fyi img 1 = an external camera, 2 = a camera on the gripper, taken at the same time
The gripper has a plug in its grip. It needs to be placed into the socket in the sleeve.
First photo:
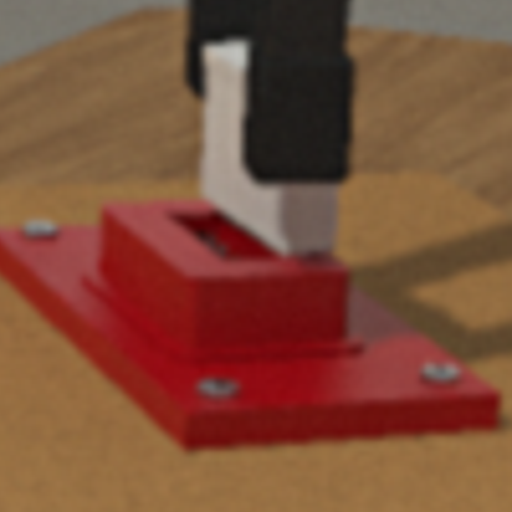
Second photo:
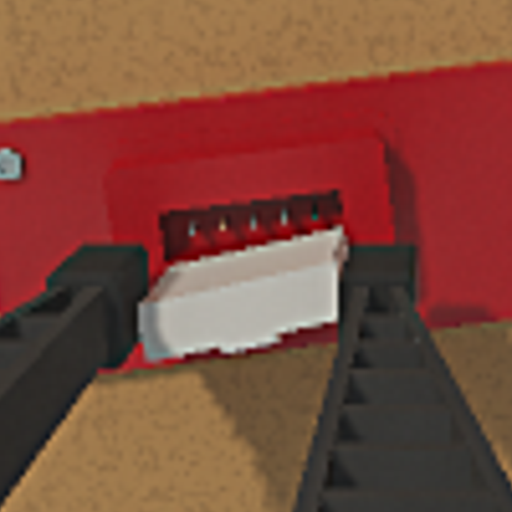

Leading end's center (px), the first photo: (267, 223)
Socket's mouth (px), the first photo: (222, 235)
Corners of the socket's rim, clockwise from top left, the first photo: (163, 213), (220, 210), (284, 259), (226, 261)
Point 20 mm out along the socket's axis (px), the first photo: (231, 73)
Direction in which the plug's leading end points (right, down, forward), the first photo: [-0.07, 0.98, 0.18]
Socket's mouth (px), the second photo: (252, 227)
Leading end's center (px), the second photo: (262, 270)
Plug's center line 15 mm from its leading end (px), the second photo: (245, 302)
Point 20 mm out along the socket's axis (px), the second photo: (243, 269)
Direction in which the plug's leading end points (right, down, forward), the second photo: [0.00, -0.19, 0.98]
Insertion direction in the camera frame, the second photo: [-0.08, -0.21, 0.97]
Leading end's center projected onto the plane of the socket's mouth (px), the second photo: (262, 267)
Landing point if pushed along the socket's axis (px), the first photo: (266, 232)
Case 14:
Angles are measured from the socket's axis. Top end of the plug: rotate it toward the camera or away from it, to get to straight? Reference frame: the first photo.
Away
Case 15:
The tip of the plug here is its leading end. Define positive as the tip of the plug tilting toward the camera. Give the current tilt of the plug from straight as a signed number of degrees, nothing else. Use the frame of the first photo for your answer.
-5
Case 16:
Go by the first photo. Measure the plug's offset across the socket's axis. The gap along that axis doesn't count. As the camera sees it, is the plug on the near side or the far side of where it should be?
the far side
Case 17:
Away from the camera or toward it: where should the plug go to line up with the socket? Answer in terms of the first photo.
Toward it
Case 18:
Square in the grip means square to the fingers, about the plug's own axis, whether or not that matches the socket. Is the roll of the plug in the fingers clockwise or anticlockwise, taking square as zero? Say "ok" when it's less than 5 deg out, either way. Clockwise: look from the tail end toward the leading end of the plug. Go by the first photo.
Anticlockwise
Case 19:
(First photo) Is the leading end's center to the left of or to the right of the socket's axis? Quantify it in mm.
Right, 5.3 mm
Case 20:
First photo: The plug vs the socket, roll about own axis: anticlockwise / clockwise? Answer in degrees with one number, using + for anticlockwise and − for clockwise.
7
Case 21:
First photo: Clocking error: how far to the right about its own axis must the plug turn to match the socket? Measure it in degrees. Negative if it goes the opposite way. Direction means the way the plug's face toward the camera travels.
-7
